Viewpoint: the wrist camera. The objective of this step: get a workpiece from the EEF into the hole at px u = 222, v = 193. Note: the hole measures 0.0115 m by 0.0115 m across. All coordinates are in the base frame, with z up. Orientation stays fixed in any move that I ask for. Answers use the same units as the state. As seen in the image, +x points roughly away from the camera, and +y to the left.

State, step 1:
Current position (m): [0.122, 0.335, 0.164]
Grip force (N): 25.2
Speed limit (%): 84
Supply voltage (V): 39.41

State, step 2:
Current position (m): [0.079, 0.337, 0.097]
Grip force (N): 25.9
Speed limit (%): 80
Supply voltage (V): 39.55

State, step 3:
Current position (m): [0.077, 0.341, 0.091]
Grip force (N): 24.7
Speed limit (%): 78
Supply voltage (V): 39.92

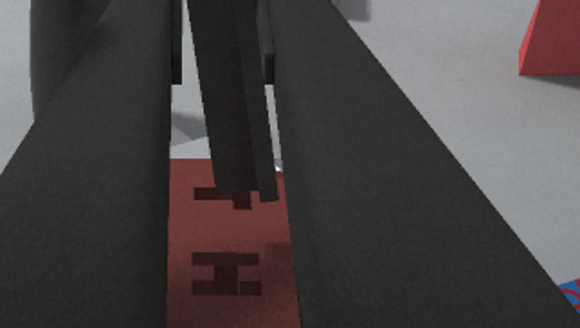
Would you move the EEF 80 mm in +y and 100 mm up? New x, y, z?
[0.077, 0.421, 0.191]
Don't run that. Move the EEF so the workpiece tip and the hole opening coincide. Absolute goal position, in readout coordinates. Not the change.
[0.091, 0.344, 0.081]
